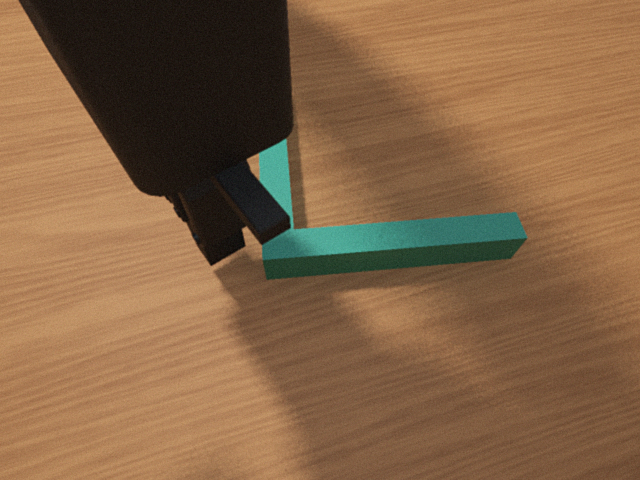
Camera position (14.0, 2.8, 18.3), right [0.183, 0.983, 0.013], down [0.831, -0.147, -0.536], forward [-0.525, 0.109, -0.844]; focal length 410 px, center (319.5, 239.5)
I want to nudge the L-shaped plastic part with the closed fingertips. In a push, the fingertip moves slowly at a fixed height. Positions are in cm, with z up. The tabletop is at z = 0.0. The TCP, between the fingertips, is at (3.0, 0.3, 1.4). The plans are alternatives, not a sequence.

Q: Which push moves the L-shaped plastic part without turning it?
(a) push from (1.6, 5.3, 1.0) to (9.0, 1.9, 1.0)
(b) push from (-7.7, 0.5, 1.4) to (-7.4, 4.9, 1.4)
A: (a)
